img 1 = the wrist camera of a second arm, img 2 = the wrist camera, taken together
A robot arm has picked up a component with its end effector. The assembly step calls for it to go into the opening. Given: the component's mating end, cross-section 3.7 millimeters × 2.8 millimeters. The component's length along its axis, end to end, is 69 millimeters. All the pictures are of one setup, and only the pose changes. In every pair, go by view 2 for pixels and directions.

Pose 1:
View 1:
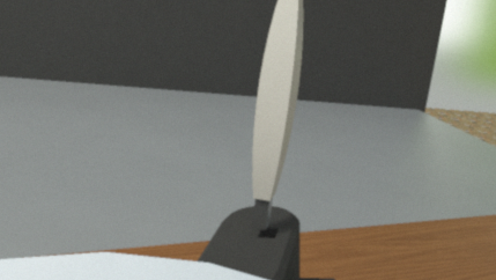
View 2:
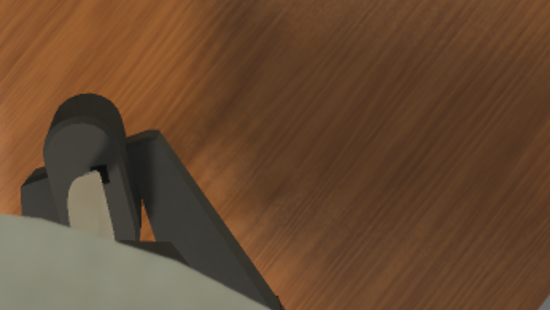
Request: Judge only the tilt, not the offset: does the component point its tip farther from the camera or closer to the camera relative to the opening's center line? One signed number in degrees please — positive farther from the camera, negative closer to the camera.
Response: 11

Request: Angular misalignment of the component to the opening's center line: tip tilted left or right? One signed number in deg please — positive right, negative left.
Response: -3
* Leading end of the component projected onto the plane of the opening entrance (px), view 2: [92, 177]
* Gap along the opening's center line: 1.3 mm

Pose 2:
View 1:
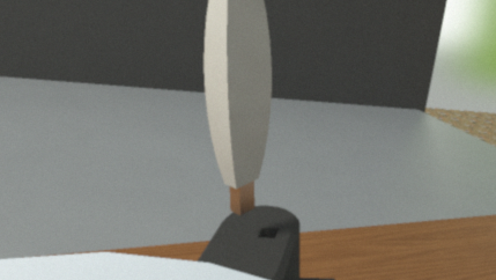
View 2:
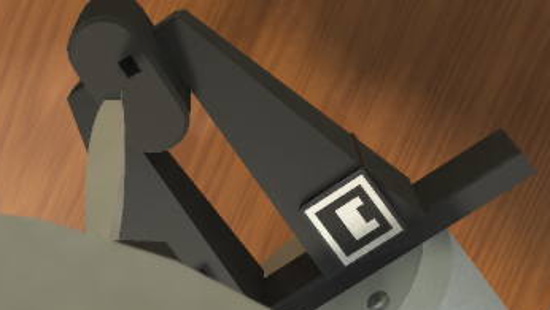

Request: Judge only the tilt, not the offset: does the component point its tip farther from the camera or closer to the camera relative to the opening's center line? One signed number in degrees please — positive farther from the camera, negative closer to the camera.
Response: -3

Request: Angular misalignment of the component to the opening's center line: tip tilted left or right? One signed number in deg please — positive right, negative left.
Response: -4
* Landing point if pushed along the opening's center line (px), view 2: [117, 85]
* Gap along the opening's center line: 5.5 mm

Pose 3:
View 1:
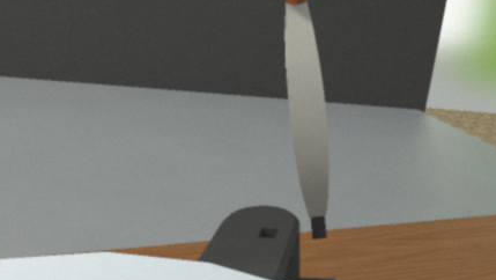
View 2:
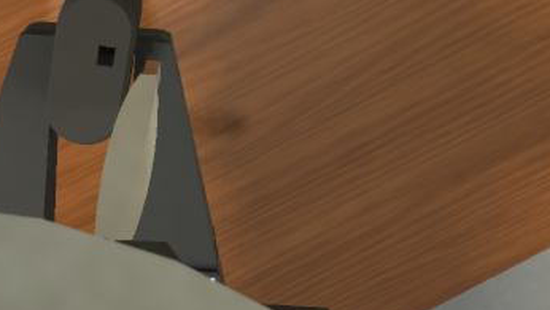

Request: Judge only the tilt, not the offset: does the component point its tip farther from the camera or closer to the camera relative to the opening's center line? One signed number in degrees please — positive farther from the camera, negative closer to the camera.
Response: -13

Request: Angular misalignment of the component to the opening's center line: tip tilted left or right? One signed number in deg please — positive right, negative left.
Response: 3
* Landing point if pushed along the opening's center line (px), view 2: [154, 66]
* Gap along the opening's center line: 0.6 mm
